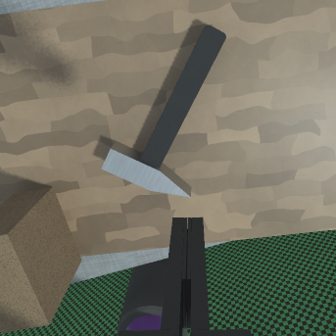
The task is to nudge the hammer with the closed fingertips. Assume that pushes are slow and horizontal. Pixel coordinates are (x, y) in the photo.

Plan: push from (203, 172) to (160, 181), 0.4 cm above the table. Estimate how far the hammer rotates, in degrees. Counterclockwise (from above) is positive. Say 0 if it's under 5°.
-30
